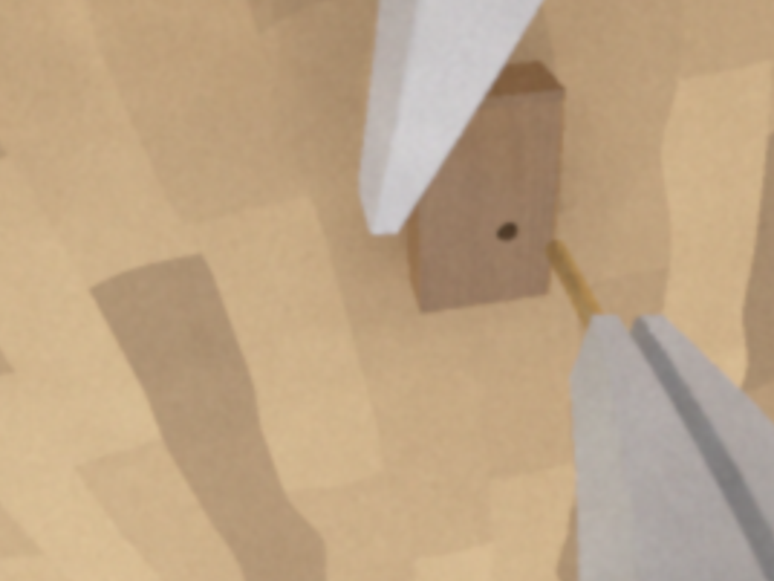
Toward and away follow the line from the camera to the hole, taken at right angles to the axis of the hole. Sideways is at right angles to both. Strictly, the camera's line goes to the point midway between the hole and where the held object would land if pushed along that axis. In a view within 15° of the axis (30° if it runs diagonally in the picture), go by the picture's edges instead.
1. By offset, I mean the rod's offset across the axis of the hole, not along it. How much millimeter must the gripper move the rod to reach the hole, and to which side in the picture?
6.4 mm to the left
